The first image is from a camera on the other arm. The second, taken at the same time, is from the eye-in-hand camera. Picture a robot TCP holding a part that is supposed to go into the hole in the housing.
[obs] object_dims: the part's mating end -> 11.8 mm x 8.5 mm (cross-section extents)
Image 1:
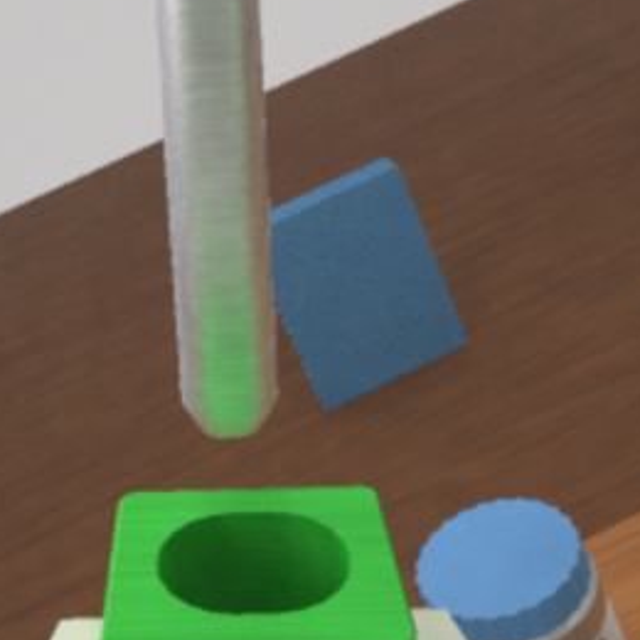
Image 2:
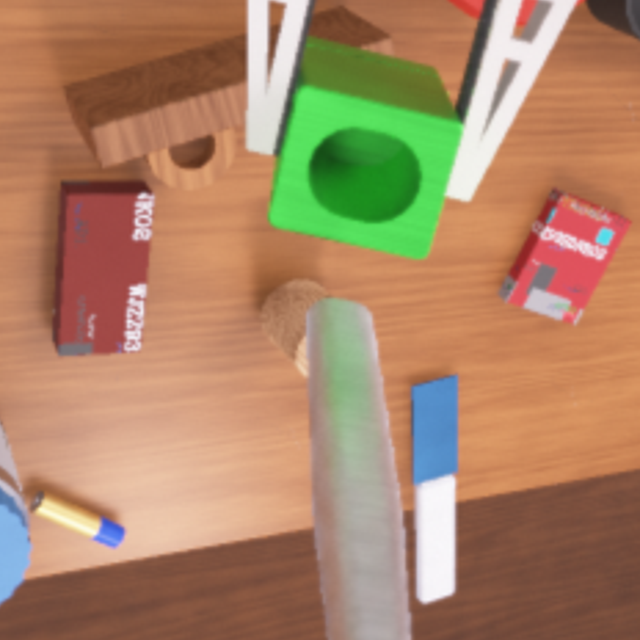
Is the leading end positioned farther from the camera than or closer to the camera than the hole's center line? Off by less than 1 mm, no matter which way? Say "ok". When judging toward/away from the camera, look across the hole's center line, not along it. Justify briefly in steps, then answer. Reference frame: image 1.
Image 1: leading end at (231, 426), hole at (253, 559)
Image 2: leading end at (338, 312), hole at (364, 176)
Let g be the gap along the axis, d the offset away from image 1's camera, and s the offset to the right in image 1
s ≈ -2.1 mm
In image 1 it looks 15.4 mm out along the axis: 0.81 g + 0.59 d + 0.01 s = 15.4
In image 2 it looks 23.4 mm out along the axis: 0.29 g + 0.89 d - 0.36 s = 23.4
Solving: g = 0.7 mm, d = 25.2 mm
Final answer: farther
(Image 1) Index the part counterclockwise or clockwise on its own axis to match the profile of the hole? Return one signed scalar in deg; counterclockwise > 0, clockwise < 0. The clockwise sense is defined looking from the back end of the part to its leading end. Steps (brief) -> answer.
Across its leading end, its midline runs from (203, 428) to (259, 424)
Matched to the hole, that would run from (203, 428) to (260, 425)
So it's rolled about 2° counterclockwise
Final answer: -2
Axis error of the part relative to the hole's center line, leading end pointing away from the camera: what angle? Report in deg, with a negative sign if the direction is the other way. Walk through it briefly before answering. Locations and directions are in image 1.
If it were straight, the part would be seen about 60° from end-on
It's seen about 62° from end-on
Its back end leans 62 - 60 = 2° farther from the camera, so its leading end points closer to the camera
Final answer: -2
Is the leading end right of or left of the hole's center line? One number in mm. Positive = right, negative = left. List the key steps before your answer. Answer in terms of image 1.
Leading end at (231, 426), hole at (253, 559)
Gap along the axis ≈ 0.6 mm
Pushed straight in, it lands at (231, 431)
Its miss has a component of 19.0 px left
Scale that way ≈ 8.87 px/mm
Offset = 19.0 / 8.87 = 2.1 mm
Final answer: -2.1
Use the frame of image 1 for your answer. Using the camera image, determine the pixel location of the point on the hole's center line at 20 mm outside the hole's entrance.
(250, 379)
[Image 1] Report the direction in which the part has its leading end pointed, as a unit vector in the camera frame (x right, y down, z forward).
[0.06, 0.97, 0.24]
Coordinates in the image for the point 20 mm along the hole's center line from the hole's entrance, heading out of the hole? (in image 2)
(369, 214)
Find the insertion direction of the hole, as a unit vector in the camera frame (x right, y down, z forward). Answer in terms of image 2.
[-0.04, -0.37, 0.93]
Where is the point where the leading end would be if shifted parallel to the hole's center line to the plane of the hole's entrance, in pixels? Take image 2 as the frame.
(338, 310)
